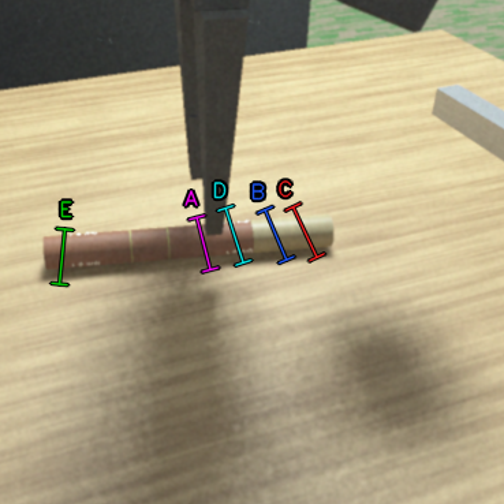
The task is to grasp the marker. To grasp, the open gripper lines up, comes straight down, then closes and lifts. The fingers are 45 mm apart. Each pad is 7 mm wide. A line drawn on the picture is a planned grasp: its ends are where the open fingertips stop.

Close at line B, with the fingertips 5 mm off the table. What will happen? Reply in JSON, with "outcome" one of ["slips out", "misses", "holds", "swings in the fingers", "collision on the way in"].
{"outcome": "holds"}
